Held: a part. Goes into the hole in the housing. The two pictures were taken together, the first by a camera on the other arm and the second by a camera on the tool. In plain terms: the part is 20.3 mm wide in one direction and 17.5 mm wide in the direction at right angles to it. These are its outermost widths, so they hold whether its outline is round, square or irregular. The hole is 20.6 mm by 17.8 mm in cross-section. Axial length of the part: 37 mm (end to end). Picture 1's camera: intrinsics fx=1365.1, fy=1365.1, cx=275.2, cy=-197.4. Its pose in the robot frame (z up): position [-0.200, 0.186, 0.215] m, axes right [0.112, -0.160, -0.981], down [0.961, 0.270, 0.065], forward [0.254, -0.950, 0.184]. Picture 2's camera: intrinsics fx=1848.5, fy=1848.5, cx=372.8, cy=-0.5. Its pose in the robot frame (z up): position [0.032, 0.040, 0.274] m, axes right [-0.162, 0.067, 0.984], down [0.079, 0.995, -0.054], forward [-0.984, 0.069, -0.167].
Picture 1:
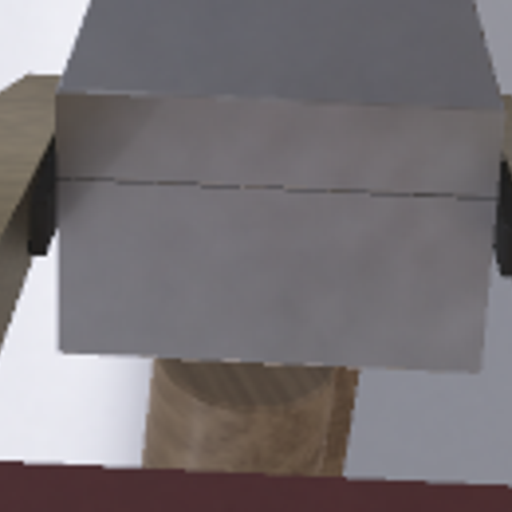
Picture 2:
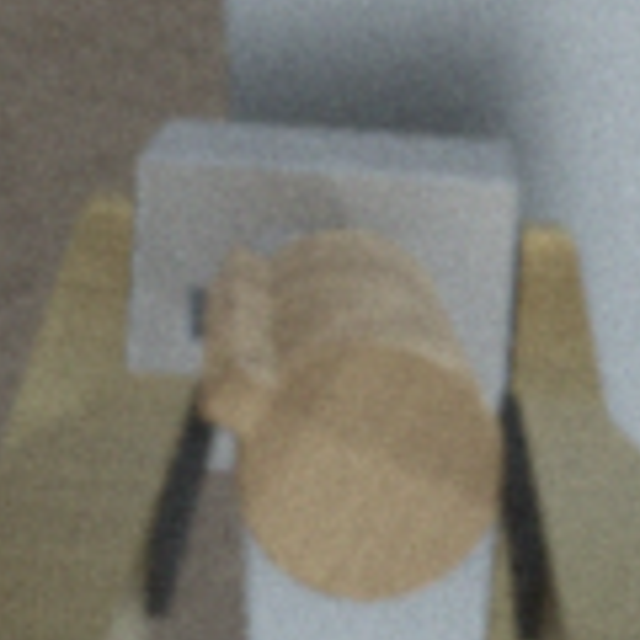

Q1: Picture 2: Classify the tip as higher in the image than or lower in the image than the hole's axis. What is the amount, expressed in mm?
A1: higher, 2.2 mm

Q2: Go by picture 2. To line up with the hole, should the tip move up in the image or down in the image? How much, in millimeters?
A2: down, 2.2 mm

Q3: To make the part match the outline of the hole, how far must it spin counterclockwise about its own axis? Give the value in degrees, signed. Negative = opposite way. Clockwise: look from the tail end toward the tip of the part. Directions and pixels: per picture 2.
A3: 26.4

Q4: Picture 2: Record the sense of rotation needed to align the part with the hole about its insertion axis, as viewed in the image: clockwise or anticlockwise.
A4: anticlockwise

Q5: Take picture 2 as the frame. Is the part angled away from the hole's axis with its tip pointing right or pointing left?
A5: left

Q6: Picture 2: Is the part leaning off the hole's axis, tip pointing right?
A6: no
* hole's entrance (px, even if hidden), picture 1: [273, 260]
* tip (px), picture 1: [247, 343]
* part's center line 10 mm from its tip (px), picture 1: [235, 430]
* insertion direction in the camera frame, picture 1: [0.04, -0.96, -0.28]
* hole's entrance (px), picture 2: [319, 324]
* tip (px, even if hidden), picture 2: [341, 331]
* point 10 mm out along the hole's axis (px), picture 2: [314, 353]
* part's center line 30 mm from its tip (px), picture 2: [364, 441]
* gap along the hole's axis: 10.8 mm
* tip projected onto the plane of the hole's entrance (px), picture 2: [344, 301]
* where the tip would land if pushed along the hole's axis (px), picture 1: [251, 244]

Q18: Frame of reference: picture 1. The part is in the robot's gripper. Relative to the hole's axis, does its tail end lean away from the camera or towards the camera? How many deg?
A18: away, 0.3°
